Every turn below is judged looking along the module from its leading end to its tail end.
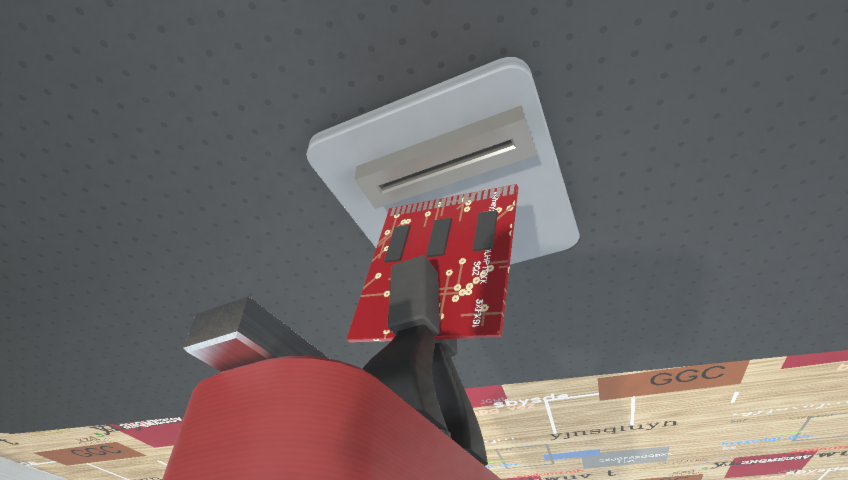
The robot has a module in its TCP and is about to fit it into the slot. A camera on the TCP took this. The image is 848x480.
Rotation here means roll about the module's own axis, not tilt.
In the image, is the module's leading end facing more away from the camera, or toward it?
Away

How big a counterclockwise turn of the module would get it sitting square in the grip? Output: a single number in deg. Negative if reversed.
0

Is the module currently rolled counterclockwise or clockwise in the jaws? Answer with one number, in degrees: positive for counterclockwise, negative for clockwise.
0
